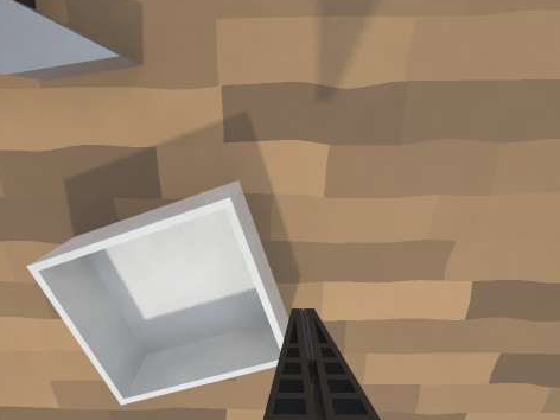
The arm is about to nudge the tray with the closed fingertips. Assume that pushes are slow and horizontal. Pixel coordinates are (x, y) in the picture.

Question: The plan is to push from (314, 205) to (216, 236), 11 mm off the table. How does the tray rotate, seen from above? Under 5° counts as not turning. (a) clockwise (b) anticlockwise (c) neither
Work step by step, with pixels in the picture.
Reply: In the picture, it goes mostly left.
The center of mass is at (180, 292). Projected to the push's height, it's at (182, 288).
The push's line passes above the center of mass.
Pushing left, above the center of mass, turns it counterclockwise.
Answer: b
